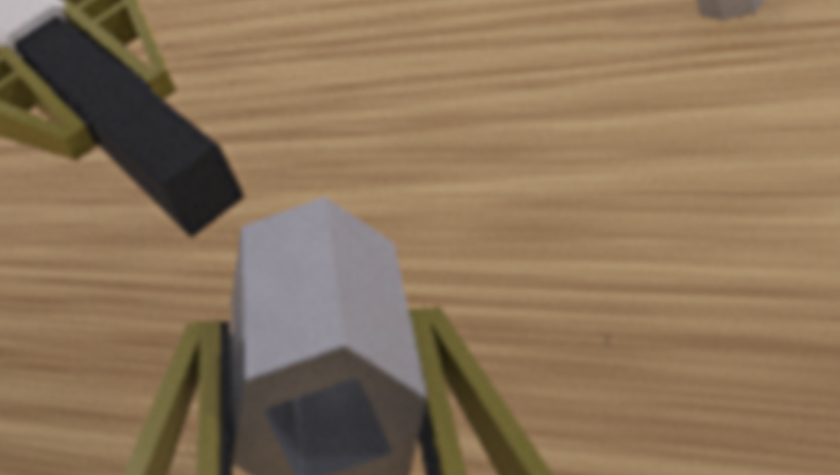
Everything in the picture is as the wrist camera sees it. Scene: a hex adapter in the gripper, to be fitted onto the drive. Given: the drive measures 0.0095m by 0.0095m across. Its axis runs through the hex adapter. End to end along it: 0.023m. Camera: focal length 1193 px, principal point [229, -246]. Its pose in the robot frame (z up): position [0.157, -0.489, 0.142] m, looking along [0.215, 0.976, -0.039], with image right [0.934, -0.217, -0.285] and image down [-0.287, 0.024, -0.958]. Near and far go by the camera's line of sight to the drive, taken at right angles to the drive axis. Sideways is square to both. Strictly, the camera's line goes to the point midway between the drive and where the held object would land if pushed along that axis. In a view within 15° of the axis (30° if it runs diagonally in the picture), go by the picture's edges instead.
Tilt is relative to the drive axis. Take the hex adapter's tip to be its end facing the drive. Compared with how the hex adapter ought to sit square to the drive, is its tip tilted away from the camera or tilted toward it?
Away from the camera
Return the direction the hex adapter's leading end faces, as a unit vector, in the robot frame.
[0.28, 0.94, 0.22]
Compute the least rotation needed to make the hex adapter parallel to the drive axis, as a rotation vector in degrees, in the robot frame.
[-3, -6, 28]
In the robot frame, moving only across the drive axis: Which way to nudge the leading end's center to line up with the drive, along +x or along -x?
-x
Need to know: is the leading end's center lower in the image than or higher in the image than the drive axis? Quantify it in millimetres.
Higher, 1.4 mm
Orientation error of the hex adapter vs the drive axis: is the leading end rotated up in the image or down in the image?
Up
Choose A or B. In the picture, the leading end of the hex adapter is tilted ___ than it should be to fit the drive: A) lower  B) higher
B
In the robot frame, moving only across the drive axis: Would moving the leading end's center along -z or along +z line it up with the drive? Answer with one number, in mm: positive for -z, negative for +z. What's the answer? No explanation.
0.6
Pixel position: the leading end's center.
[311, 270]
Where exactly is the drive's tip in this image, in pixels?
[204, 191]
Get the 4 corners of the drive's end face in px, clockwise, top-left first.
[161, 184], [219, 142], [246, 197], [189, 240]
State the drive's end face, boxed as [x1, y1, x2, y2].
[161, 142, 246, 240]
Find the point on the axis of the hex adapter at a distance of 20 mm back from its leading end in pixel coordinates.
[326, 408]
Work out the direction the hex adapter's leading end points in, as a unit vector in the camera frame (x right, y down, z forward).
[-0.01, -0.27, 0.96]
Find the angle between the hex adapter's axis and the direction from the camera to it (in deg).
39°
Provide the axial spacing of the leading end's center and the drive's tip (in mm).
25.9 mm
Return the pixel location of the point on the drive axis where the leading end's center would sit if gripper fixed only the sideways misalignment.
[303, 280]
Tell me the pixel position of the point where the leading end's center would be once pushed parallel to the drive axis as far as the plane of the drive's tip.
[211, 183]
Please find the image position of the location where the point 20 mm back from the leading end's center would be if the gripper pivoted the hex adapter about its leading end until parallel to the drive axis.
[414, 361]
